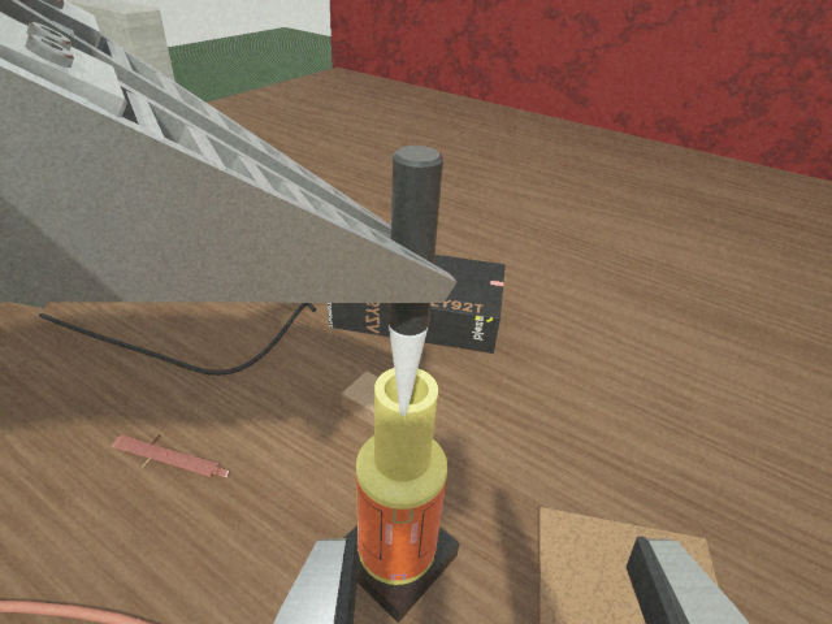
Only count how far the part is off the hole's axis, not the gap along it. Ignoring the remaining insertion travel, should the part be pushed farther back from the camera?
Yes.
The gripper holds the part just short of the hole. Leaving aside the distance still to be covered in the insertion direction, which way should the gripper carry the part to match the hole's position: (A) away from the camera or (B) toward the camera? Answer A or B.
A
